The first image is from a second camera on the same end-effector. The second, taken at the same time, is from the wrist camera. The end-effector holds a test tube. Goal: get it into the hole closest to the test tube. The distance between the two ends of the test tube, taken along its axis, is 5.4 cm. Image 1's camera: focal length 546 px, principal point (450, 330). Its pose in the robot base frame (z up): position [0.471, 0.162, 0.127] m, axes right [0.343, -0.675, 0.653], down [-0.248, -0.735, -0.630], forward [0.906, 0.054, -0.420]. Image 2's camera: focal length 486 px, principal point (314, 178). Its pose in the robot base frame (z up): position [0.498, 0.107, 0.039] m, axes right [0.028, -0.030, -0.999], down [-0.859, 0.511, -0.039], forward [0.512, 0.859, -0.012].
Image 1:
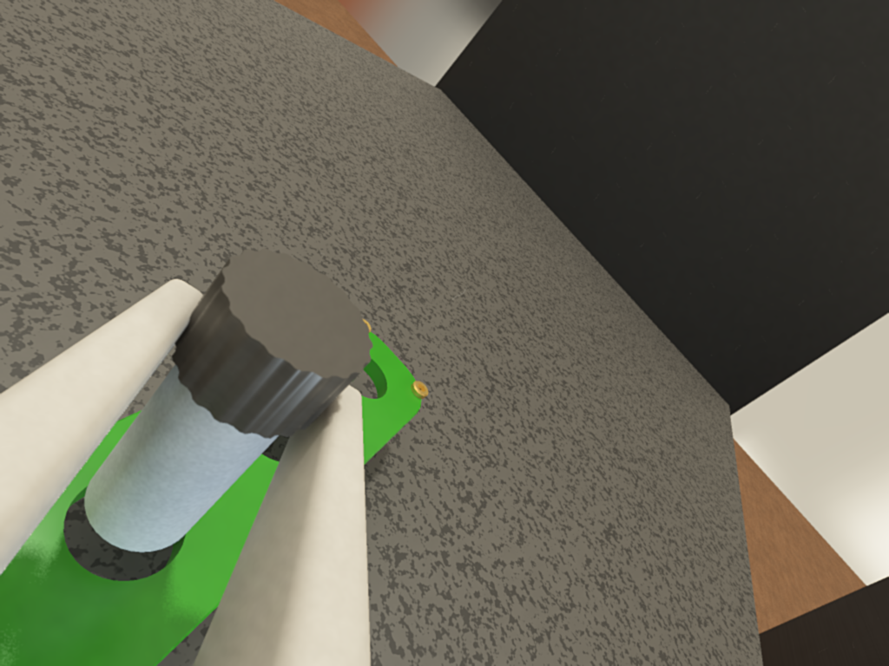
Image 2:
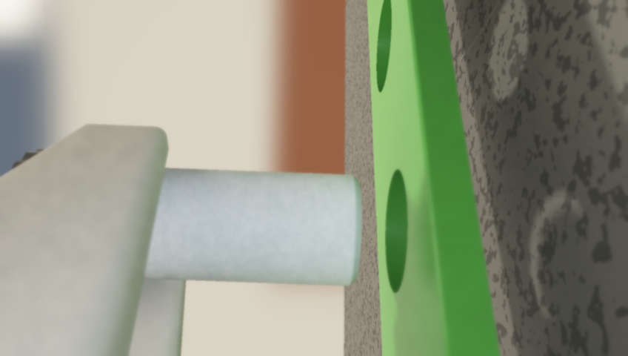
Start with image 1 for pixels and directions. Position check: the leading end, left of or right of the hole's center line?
left
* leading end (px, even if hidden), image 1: (142, 503)
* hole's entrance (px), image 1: (129, 524)
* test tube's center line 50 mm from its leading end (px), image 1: (290, 326)
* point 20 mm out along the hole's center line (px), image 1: (177, 467)
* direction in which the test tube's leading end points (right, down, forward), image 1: [-0.65, 0.63, 0.42]
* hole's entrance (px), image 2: (395, 230)
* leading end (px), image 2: (356, 230)
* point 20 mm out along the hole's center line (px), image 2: (276, 225)
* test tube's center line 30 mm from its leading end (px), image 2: (178, 223)
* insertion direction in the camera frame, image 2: [1.00, 0.04, 0.01]
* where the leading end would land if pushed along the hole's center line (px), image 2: (394, 231)
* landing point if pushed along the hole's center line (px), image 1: (127, 521)

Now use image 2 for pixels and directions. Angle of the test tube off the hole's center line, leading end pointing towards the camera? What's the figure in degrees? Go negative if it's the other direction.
0.0
